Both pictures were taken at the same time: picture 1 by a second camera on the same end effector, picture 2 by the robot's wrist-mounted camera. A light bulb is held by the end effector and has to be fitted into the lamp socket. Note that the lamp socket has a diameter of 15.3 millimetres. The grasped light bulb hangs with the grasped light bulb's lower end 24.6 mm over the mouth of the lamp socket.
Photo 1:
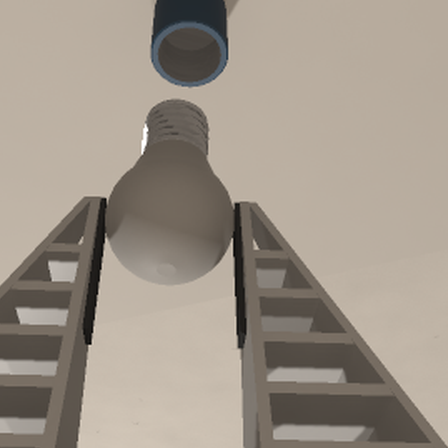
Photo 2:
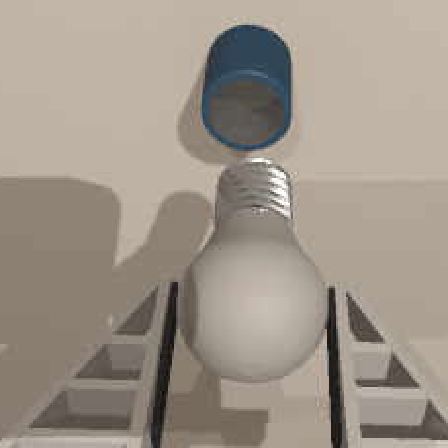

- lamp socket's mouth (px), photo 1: [189, 55]
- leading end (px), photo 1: [177, 123]
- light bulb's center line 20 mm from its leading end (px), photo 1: [172, 186]
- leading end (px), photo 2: [254, 185]
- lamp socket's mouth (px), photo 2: [246, 113]
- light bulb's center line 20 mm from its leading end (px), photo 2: [253, 265]
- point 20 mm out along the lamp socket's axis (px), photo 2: [242, 173]
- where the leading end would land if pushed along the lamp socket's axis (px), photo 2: [258, 110]
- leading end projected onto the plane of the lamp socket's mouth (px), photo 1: [179, 58]
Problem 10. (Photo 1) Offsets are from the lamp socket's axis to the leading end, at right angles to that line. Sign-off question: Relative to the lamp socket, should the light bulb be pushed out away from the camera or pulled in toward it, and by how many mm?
In toward the camera, 0.8 mm
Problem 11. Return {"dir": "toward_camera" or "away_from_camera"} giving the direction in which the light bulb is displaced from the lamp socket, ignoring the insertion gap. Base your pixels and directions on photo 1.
{"dir": "away_from_camera"}
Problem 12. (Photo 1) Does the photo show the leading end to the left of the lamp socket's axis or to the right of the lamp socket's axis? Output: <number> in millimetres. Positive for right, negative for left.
-2.4
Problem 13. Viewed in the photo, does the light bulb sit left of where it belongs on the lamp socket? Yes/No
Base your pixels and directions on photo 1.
Yes
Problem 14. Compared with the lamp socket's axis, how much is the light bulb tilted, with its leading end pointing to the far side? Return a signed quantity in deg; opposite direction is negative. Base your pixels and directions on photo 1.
2
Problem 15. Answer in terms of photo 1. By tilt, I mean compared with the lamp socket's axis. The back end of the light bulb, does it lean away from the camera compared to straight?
No
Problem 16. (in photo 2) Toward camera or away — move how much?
0.9 mm away from the camera.
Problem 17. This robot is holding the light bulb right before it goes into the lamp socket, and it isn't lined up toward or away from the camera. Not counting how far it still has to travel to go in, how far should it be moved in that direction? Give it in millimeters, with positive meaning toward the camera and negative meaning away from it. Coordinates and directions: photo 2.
-0.9 mm
